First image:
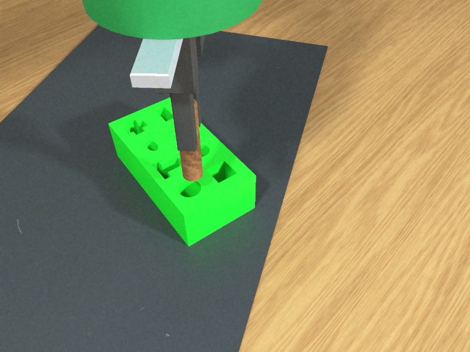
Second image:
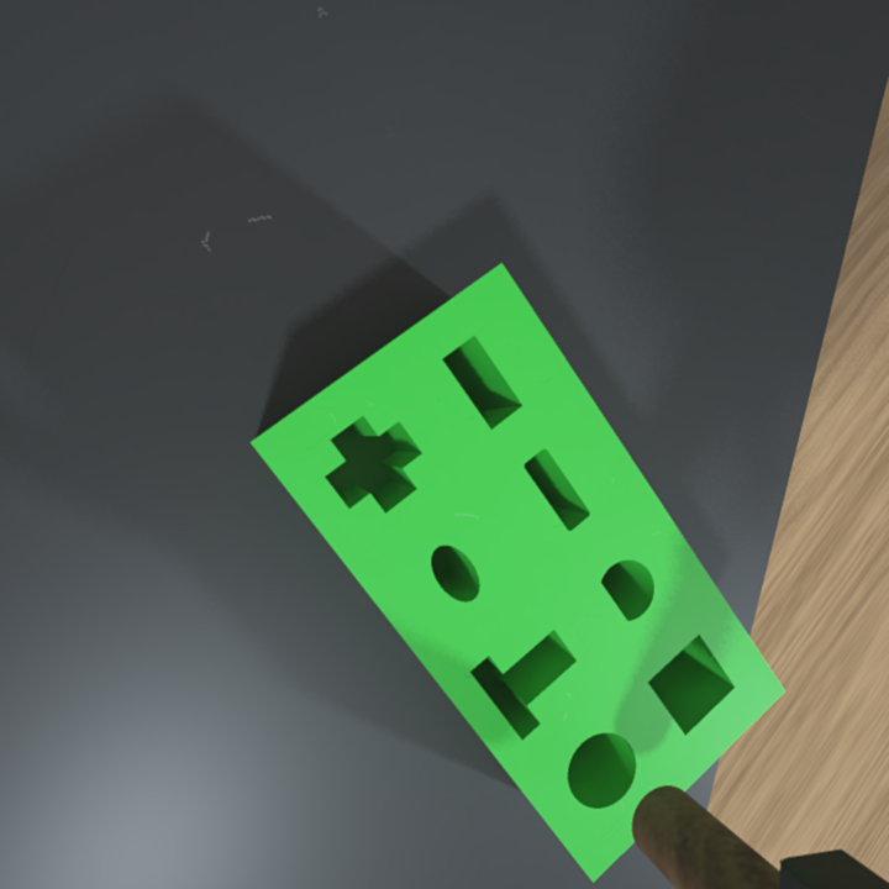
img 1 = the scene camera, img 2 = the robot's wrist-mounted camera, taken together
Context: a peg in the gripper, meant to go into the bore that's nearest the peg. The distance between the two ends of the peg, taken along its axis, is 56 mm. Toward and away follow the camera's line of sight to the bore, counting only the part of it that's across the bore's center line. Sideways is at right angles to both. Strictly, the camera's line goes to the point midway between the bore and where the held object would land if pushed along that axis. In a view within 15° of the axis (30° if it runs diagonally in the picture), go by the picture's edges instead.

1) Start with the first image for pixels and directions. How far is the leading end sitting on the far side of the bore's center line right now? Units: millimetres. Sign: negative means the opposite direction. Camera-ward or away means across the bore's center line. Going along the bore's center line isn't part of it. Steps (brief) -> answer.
The first image: leading end at (193, 175), bore at (189, 188)
The second image: leading end at (659, 817), bore at (602, 770)
Let g be the gap along the axis, d the offset away from the first image's camera, and s the offset to the right in the first image
s ≈ 3.2 mm
In the first image it looks 7.8 mm out along the axis: 0.67 g + 0.75 d - 0.01 s = 7.8
In the second image it looks 12.0 mm out along the axis: 0.6 g - 0.66 d + 0.45 s = 12.0
Solving: g = 14.7 mm, d = -2.7 mm
Answer: -2.7
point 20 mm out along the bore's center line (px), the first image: (186, 167)
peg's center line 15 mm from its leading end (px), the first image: (191, 158)
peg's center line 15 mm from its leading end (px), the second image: (713, 868)
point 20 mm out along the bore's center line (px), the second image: (658, 826)
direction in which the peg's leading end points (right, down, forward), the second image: [-0.27, -0.01, 0.96]
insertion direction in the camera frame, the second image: [-0.27, -0.02, 0.96]
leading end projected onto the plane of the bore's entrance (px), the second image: (618, 777)
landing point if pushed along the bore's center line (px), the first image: (194, 190)

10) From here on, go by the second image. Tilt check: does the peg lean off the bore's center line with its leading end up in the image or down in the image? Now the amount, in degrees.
0 degrees
